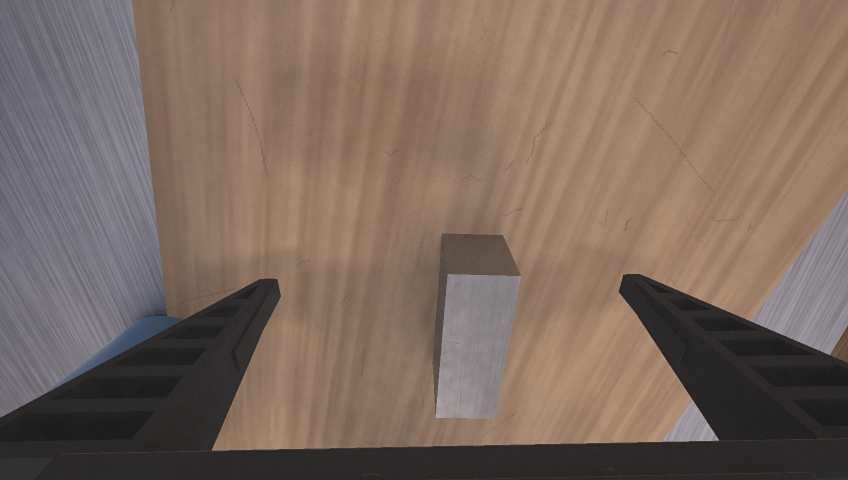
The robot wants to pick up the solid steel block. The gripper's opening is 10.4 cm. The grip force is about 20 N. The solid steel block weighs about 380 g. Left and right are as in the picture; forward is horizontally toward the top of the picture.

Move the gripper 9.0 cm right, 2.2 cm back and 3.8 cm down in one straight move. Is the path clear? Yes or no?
No

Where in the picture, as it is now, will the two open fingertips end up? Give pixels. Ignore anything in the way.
(531, 277) and (775, 274)
